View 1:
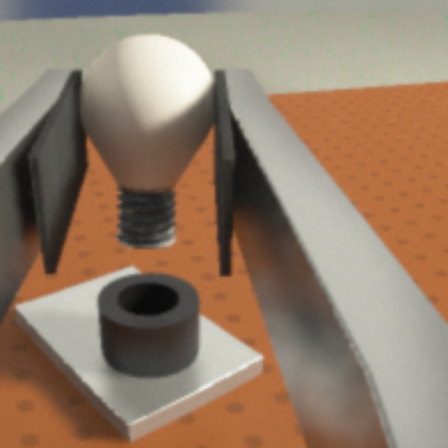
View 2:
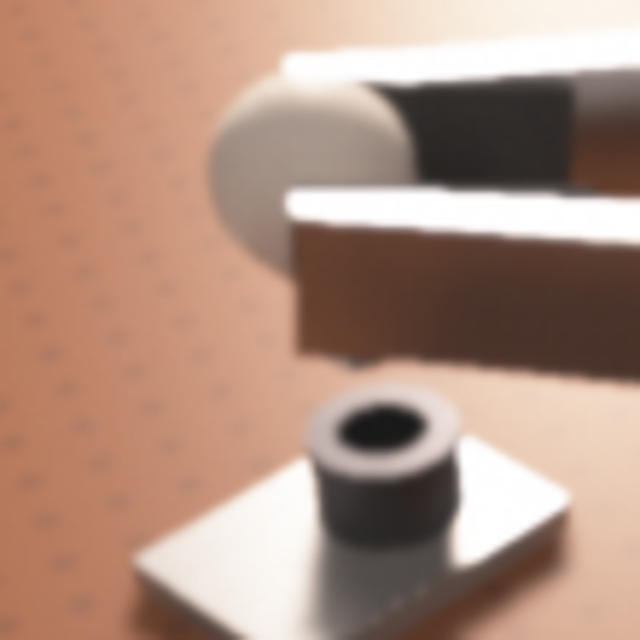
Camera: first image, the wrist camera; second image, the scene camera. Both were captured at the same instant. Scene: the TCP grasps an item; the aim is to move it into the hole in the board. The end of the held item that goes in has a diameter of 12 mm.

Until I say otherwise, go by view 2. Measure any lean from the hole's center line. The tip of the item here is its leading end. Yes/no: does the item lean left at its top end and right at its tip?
yes

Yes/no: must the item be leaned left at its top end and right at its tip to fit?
no
